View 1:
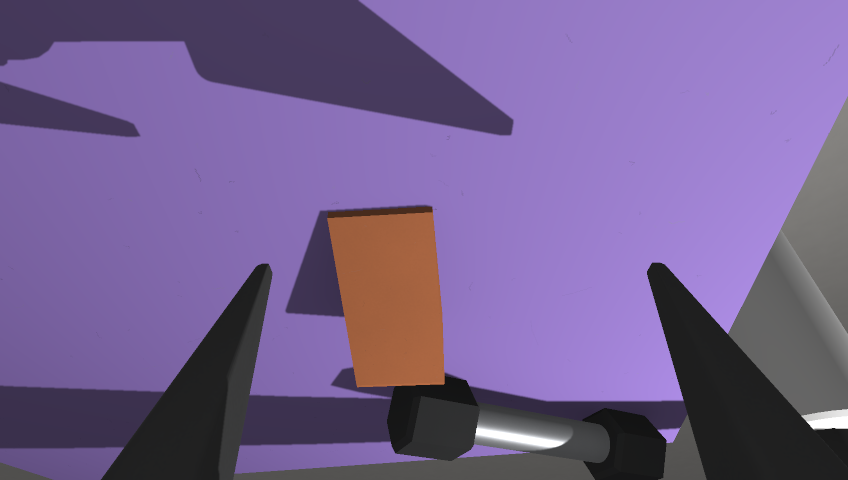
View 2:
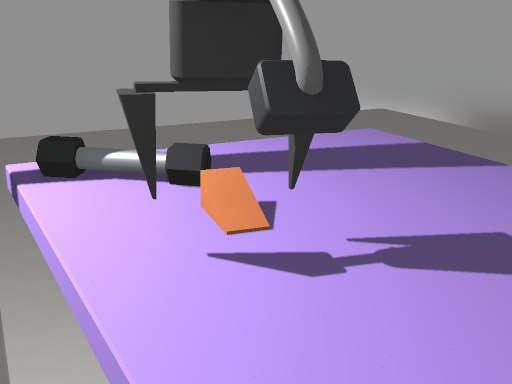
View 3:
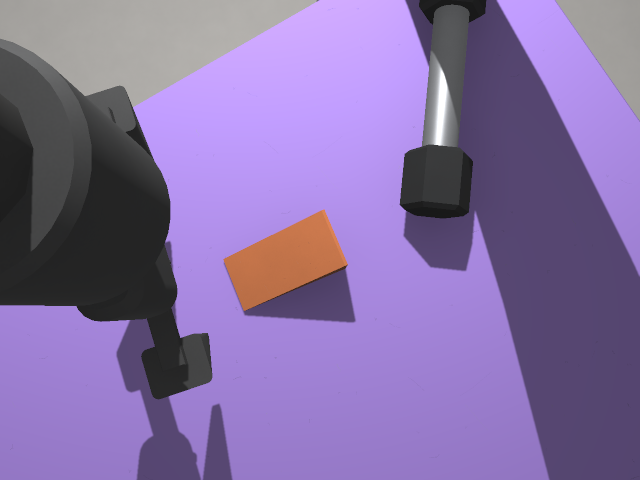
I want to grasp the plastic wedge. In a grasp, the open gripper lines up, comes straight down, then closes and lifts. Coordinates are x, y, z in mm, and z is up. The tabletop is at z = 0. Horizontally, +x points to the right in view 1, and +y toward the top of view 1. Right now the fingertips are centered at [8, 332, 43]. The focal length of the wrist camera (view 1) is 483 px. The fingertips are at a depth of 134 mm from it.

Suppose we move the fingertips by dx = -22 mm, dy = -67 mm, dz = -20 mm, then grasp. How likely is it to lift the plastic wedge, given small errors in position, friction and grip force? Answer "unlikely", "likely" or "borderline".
borderline
